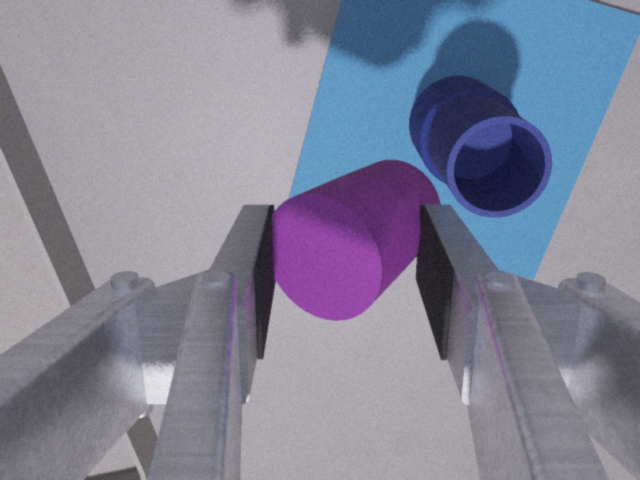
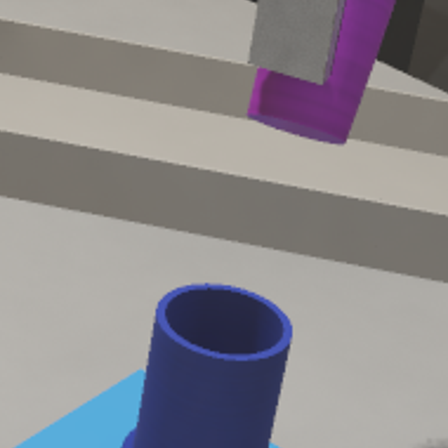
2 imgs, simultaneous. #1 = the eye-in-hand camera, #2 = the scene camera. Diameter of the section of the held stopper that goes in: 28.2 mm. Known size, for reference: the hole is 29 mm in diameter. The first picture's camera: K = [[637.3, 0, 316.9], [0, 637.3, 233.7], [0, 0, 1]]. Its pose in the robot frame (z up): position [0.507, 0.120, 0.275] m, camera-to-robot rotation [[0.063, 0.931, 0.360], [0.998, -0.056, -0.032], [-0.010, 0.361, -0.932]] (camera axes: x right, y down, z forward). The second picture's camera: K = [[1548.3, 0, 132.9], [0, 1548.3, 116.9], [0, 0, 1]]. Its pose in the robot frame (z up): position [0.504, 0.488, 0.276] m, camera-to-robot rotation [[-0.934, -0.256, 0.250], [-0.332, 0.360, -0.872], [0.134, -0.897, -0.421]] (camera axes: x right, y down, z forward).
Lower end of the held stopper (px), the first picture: (395, 206)
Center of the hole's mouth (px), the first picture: (499, 168)
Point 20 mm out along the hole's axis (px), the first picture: (517, 186)
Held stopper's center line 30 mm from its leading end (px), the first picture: (339, 245)
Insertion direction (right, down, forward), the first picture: [0.01, -0.36, 0.93]
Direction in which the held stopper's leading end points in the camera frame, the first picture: [0.53, -0.33, 0.78]
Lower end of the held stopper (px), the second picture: (295, 129)
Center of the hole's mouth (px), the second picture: (224, 320)
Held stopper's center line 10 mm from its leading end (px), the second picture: (307, 91)
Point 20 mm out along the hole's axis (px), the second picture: (237, 249)
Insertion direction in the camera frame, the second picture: [-0.13, 0.90, 0.42]
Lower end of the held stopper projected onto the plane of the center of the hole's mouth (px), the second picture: (270, 255)
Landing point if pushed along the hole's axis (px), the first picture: (383, 169)
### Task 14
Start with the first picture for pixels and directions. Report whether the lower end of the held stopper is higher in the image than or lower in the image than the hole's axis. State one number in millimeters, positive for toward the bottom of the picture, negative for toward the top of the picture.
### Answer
0
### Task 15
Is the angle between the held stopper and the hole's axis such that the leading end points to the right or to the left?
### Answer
Right
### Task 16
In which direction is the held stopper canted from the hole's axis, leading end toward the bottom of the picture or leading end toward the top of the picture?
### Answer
Up
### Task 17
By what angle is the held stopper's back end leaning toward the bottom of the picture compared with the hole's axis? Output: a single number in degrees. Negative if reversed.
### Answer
2
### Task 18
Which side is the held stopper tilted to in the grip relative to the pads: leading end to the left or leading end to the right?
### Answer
Right
